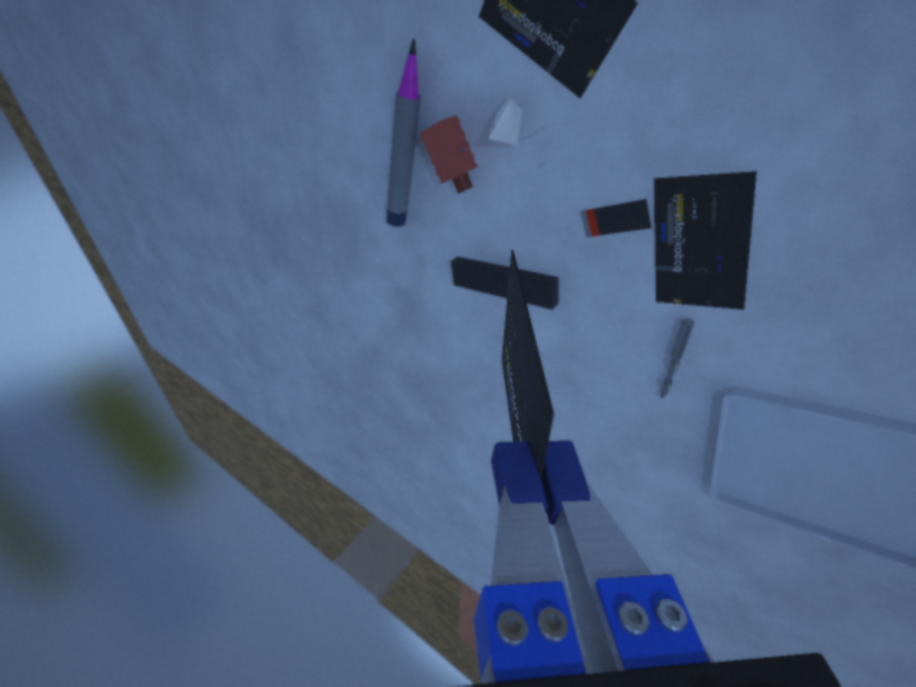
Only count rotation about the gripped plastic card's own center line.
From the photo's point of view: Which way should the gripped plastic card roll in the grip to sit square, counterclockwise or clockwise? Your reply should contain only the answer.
clockwise
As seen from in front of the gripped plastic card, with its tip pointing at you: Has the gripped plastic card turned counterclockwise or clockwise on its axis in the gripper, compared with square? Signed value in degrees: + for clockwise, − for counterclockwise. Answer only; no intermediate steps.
+4
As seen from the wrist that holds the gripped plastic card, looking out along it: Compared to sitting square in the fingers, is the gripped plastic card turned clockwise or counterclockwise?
counterclockwise
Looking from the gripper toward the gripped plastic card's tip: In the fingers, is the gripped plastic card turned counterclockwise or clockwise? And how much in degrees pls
counterclockwise, 4°
